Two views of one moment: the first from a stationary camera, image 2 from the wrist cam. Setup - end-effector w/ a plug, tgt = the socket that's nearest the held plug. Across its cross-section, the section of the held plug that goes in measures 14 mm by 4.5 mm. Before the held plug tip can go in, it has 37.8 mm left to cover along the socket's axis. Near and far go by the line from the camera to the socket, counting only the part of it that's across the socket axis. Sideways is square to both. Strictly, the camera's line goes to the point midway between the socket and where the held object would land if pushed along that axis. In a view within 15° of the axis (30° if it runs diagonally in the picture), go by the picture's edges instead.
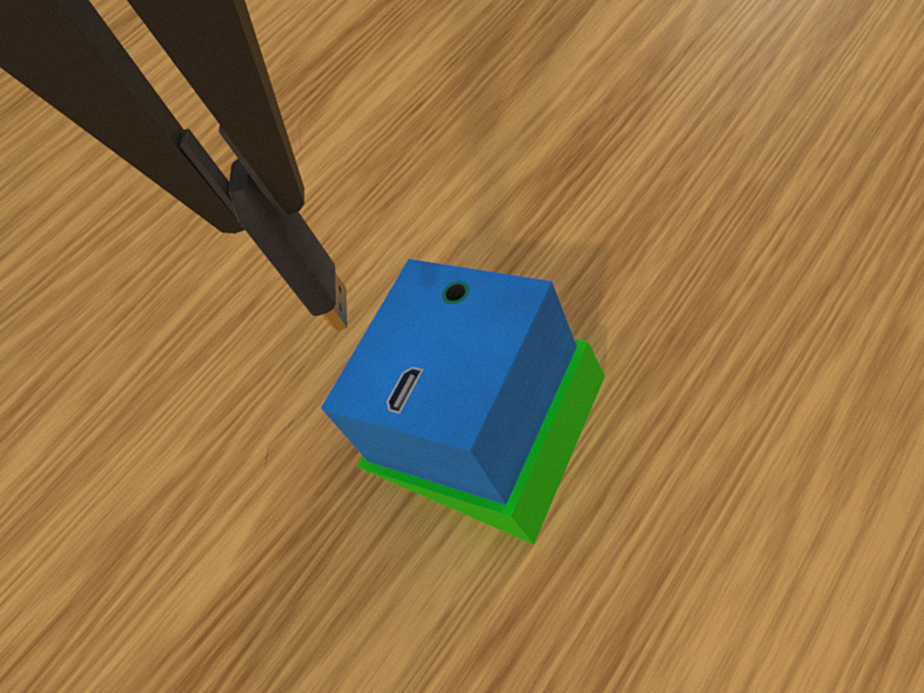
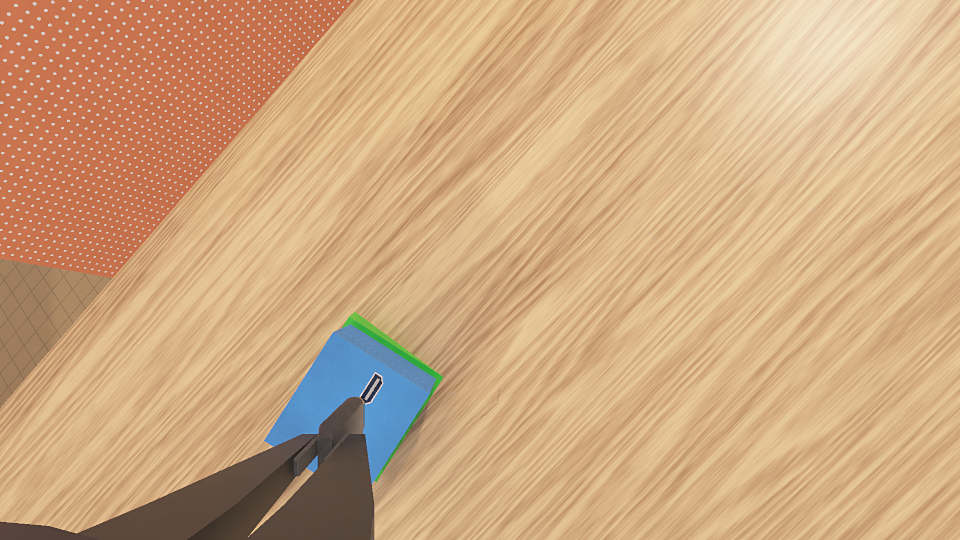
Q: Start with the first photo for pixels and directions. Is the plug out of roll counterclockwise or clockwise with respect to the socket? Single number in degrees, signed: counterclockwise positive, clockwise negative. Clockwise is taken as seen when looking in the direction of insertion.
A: 33

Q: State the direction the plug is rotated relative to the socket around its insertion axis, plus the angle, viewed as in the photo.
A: counterclockwise, 33°

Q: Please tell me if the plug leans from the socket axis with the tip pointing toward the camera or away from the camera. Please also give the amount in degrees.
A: 0 deg

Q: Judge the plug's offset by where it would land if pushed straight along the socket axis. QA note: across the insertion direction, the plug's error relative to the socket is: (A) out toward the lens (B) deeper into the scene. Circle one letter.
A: B
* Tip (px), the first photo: (339, 310)
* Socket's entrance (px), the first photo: (403, 389)
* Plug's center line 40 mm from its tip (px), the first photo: (260, 204)
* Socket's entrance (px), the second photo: (371, 389)
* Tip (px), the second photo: (359, 414)
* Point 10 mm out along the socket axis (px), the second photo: (367, 394)
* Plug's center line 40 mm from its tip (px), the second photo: (332, 446)
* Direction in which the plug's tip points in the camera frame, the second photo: [0.00, 0.00, 1.00]
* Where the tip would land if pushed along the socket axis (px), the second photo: (377, 392)
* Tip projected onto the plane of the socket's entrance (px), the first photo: (394, 387)

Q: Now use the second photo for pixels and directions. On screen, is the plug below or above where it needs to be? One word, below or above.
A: below

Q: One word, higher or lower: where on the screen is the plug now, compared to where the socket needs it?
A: lower
